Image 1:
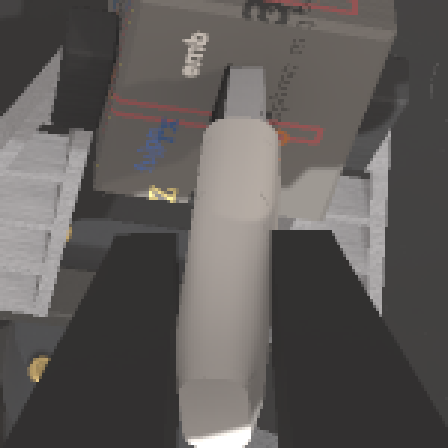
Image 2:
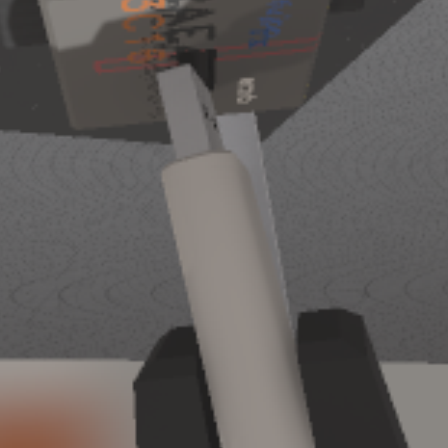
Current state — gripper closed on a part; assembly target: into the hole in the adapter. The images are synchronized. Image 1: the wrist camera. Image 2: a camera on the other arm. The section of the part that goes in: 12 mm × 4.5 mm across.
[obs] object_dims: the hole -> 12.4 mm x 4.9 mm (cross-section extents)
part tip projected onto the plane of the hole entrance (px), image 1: (249, 97)
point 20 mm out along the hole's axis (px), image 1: (235, 212)
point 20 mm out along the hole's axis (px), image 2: (219, 221)
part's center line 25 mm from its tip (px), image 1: (234, 233)
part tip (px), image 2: (183, 82)
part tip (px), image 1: (249, 101)
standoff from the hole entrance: 0.8 mm
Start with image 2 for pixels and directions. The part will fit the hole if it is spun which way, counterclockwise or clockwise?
clockwise
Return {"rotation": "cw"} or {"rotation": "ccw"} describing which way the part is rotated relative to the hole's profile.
{"rotation": "ccw"}
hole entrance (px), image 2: (196, 72)
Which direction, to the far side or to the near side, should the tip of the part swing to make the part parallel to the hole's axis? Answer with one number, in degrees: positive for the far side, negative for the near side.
4
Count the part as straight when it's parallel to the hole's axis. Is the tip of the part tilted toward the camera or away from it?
toward
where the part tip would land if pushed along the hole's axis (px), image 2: (183, 77)
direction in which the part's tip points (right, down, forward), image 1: [0.07, -0.66, 0.75]
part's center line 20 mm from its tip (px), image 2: (220, 232)
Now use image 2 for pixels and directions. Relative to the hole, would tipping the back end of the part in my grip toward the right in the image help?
No
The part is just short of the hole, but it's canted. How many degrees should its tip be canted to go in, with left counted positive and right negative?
-5°
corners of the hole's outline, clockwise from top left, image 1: (226, 63), (262, 69), (242, 133), (207, 128)
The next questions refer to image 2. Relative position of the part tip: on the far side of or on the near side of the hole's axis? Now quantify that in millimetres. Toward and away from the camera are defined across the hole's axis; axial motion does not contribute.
far side, 0.7 mm
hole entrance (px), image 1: (234, 99)
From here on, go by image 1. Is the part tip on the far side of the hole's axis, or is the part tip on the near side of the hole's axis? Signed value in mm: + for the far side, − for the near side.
-0.4
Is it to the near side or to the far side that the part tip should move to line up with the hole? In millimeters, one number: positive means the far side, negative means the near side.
0.4
